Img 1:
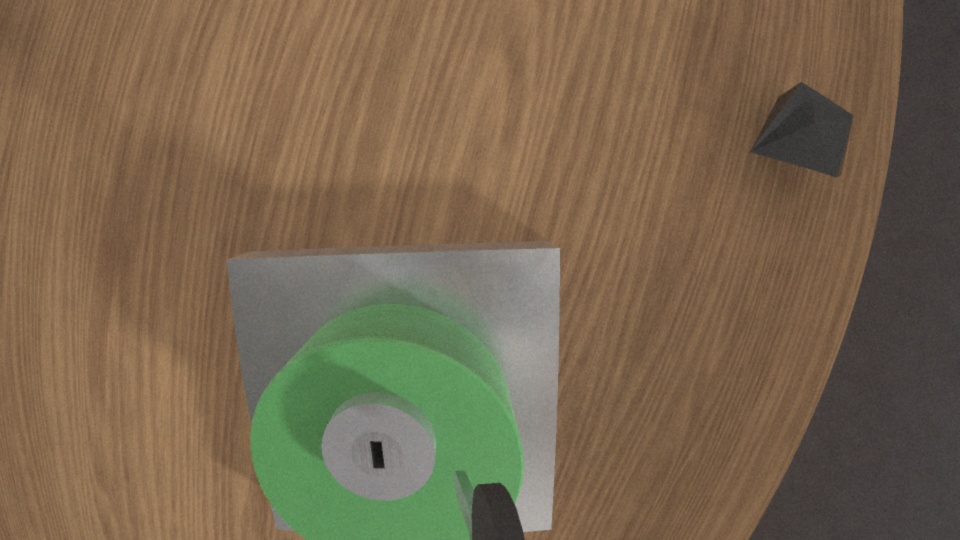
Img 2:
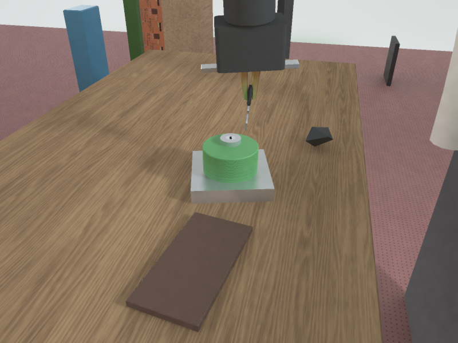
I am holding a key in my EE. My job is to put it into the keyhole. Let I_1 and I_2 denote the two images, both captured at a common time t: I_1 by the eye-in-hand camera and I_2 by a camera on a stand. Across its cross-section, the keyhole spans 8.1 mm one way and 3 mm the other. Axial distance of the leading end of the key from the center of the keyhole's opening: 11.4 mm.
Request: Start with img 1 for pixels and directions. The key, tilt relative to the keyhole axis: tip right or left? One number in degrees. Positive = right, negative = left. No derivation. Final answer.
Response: -4

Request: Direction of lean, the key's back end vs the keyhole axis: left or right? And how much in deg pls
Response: right, 4°

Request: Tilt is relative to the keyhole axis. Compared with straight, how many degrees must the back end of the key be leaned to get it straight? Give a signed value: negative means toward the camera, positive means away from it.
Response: +17°
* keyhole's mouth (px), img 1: (377, 455)
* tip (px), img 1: (459, 481)
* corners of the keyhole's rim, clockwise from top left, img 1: (369, 441), (381, 441), (384, 468), (373, 468)
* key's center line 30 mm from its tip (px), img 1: (478, 533)
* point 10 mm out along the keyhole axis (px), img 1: (371, 476)
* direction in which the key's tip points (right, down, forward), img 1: [-0.15, 0.12, 0.98]
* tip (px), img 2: (245, 130)
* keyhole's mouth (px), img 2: (230, 137)
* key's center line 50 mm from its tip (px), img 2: (249, 93)
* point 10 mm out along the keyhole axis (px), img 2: (230, 131)
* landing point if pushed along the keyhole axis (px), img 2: (245, 137)
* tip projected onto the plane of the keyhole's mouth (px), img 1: (458, 456)

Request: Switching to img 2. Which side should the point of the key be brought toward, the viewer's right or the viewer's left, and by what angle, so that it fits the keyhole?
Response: The viewer's right, 5°

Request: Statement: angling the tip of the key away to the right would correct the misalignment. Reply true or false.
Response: true

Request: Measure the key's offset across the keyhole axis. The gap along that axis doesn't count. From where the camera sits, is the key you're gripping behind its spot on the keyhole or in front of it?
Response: Behind

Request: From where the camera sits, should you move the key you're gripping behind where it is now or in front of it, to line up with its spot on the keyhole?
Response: In front

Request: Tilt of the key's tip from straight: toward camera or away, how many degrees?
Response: Toward, 17°

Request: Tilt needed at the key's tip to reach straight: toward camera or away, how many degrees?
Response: Away, 17°
